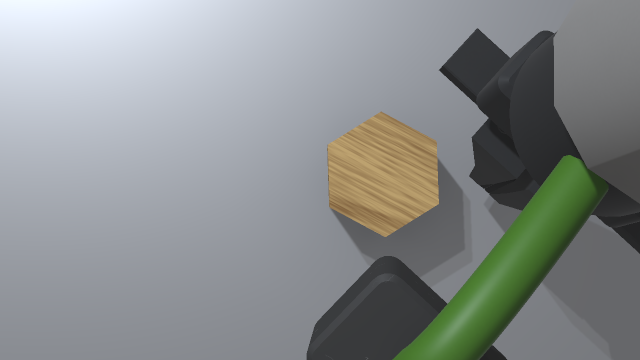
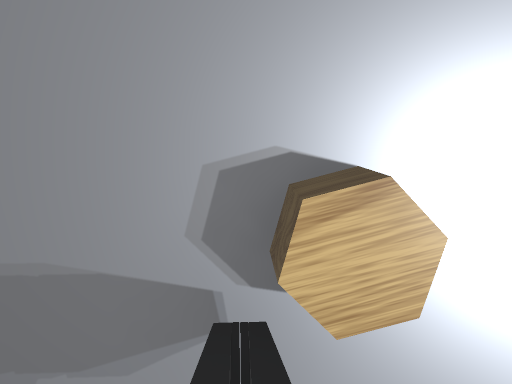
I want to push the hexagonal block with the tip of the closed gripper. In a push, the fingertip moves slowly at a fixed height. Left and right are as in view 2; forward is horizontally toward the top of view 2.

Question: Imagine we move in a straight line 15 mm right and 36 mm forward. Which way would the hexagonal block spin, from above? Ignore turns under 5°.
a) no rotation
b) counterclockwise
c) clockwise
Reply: c
